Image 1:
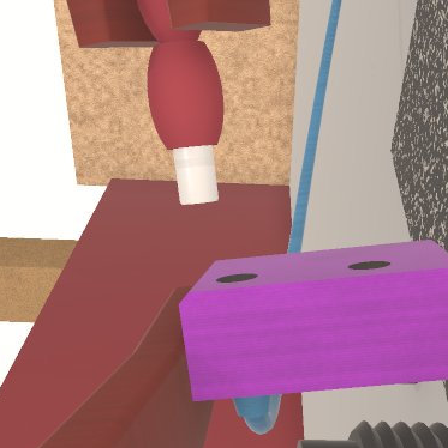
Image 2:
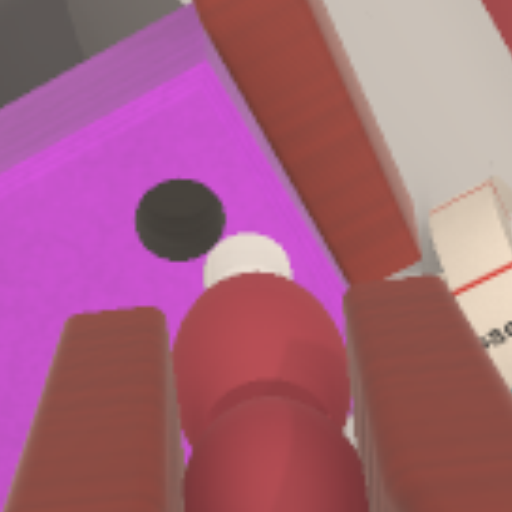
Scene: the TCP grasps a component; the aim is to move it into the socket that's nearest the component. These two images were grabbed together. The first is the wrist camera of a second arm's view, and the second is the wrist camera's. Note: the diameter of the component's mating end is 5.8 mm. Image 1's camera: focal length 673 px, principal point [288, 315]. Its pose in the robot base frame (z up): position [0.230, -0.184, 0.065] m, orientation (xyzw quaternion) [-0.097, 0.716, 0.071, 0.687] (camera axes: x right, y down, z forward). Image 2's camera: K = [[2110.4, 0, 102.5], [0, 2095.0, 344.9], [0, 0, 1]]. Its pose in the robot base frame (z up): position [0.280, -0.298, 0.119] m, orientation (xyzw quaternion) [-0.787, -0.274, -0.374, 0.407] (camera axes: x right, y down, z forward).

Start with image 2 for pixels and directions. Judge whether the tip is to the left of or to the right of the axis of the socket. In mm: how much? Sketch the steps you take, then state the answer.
Tip at [246, 270], socket at [179, 220]
Gap along the axis ≈ 11.9 mm
Pushed straight in, it lands at [237, 201]
Its miss has a component of 59.3 px to the right
Scale that way ≈ 13.97 px/mm
Offset = 59.3 / 13.97 = 4.2 mm
So: 4.2 mm right

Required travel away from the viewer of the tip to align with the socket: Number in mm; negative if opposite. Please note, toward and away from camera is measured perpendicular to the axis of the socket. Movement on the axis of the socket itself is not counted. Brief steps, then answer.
Image 2: tip at [246, 270], socket at [179, 220]
Image 1: tip at [199, 202], socket at [236, 278]
Let g be the gap along the axis, d the offset away from image 2's camera, and s the offset to the right in image 2
s ≈ 4.2 mm
In image 2 it looks 3.7 mm out along the axis: 0.4 g + 0.92 d - 0.03 s = 3.7
In image 1 it looks 12.0 mm out along the axis: 0.98 g + 0.15 d + 0.09 s = 12.0
Solving: g = 12.0 mm, d = -1.1 mm
So: 1.1

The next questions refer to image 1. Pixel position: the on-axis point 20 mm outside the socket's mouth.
[220, 144]

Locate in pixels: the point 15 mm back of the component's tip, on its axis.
[186, 98]

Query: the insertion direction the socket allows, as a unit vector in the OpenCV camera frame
[0.10, 0.97, 0.24]

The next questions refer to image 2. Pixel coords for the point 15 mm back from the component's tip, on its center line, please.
[259, 375]

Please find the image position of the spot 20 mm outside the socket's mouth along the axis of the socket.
[187, 344]

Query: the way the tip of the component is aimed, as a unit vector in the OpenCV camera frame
[0.01, -0.46, 0.89]

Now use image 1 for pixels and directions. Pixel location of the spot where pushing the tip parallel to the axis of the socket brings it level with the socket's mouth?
[210, 279]

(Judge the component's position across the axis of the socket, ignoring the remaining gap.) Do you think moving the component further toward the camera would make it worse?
No

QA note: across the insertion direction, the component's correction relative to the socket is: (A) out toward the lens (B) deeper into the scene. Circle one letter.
A

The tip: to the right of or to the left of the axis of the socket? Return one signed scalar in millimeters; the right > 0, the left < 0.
-4.1
